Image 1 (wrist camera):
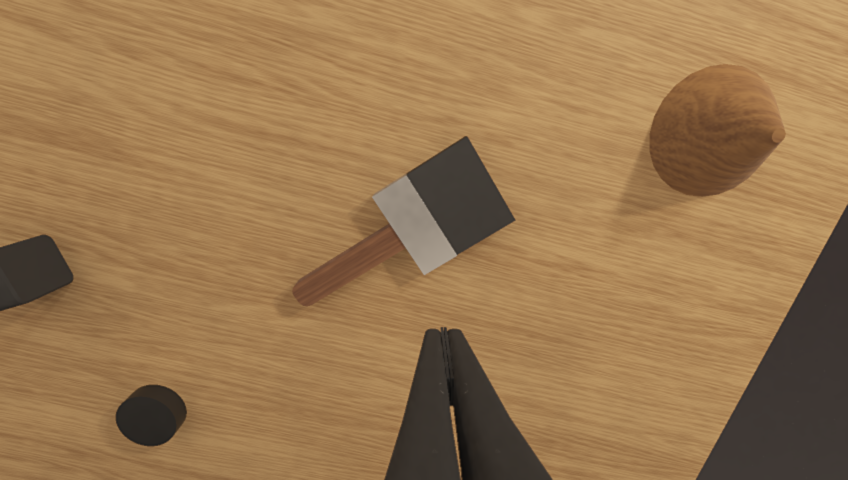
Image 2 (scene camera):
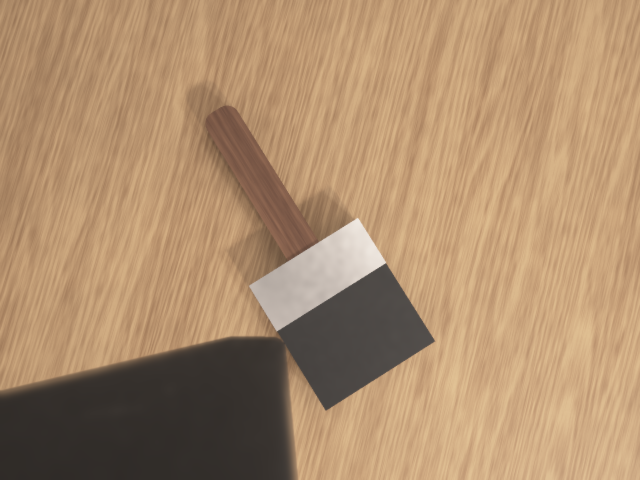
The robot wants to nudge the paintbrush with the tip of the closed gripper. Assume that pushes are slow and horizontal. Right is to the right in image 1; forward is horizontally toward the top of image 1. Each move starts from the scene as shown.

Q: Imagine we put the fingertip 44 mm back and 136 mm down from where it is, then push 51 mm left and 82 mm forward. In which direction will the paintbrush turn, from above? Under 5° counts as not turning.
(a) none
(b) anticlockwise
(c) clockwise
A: c

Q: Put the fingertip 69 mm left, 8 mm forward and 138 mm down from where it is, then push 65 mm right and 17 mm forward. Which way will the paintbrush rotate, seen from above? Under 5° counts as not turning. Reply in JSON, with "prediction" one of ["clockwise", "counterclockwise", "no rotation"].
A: {"prediction": "clockwise"}

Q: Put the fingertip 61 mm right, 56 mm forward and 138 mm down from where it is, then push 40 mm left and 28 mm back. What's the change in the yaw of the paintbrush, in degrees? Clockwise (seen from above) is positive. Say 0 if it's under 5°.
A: 0

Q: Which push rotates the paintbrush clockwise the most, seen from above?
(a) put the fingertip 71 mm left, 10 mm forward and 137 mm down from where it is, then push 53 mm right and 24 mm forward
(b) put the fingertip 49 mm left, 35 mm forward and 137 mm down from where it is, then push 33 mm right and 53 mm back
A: (a)

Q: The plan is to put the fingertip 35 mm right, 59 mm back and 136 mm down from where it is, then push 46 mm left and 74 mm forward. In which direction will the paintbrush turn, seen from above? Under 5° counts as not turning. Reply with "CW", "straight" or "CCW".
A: CCW

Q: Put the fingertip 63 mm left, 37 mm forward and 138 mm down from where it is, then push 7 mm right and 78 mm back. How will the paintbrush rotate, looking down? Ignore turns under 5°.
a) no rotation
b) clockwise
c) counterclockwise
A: c

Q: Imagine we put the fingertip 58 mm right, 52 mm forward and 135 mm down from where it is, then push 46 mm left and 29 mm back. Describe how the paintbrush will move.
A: It slides along with almost no turn.

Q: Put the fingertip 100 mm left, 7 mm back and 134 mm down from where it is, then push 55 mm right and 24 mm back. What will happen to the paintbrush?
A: It slides, and turns counterclockwise by about 20° (seen from above).

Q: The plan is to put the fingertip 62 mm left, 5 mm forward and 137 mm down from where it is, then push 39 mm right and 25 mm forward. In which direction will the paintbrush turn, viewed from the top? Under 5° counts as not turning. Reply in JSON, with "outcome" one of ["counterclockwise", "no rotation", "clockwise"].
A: {"outcome": "clockwise"}

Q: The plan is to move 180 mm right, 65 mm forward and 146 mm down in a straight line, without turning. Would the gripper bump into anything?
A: Yes

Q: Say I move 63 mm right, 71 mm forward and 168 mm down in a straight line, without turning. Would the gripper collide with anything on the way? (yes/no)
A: yes

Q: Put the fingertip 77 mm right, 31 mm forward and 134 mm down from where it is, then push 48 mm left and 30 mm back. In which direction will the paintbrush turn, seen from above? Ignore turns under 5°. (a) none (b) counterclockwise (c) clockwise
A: c

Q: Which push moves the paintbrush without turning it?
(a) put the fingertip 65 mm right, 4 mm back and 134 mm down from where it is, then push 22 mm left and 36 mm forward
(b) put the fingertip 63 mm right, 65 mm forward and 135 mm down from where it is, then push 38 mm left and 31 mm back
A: (b)

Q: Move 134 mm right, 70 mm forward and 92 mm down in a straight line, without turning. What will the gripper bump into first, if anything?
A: Nothing
